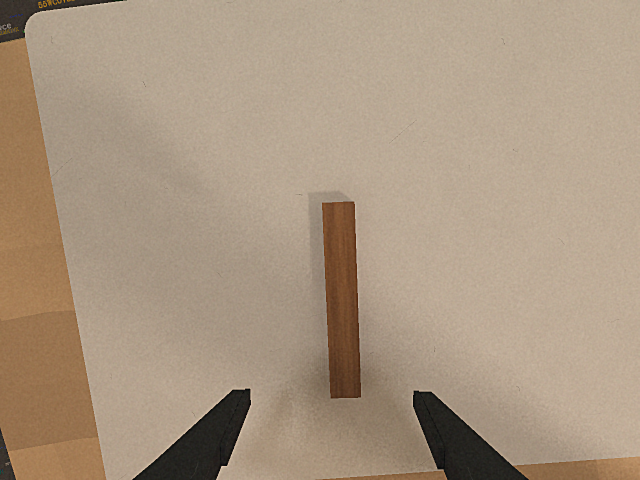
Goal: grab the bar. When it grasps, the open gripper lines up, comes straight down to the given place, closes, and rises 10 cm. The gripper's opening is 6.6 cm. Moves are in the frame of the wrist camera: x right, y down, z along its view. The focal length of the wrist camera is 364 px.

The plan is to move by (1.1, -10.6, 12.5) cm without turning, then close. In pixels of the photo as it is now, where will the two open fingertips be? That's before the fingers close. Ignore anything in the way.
(297, 184) and (385, 184)

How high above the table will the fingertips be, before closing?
0.7 cm

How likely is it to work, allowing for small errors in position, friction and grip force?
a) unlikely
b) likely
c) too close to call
a
